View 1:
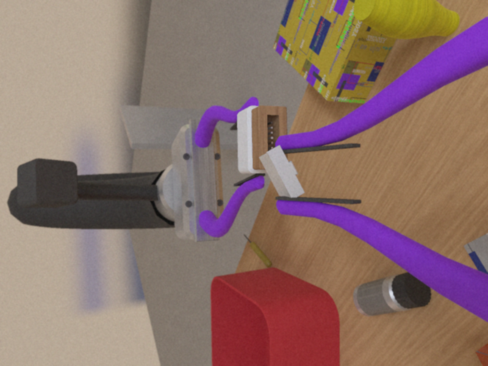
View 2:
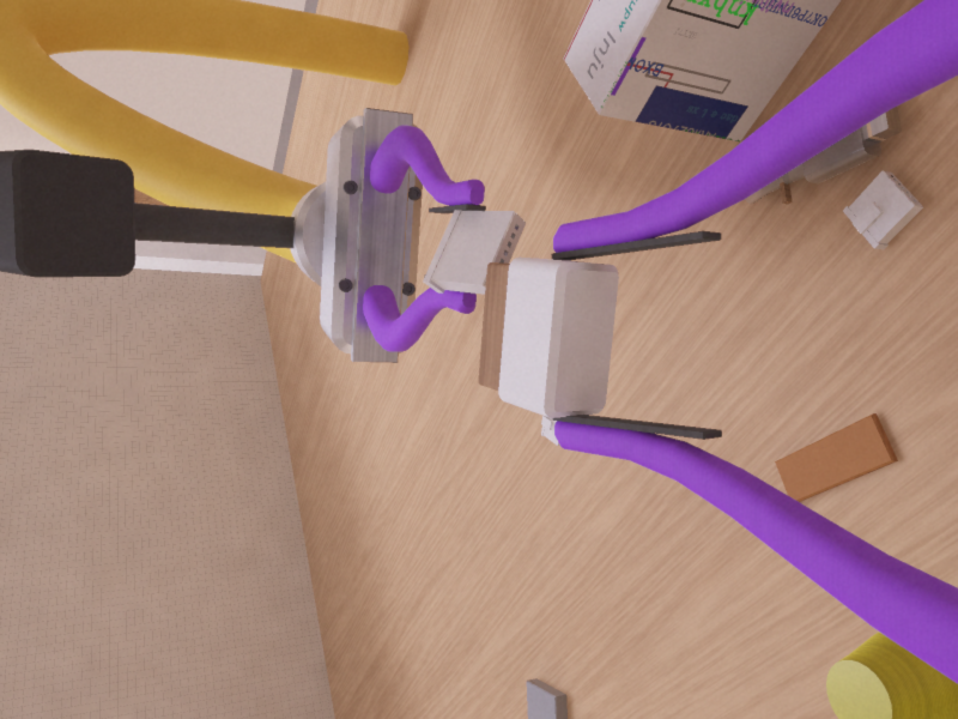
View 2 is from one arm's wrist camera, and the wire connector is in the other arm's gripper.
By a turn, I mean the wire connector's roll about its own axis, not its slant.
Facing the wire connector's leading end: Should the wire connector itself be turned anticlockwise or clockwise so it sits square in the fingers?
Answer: Anticlockwise
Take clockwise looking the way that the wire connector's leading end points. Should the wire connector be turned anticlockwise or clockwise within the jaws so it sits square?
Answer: Clockwise
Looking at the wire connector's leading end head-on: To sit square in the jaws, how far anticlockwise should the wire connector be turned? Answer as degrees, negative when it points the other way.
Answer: 27
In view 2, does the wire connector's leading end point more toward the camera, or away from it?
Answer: Toward
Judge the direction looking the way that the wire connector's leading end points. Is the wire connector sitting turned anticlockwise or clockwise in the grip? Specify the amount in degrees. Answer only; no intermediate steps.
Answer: 27° anticlockwise
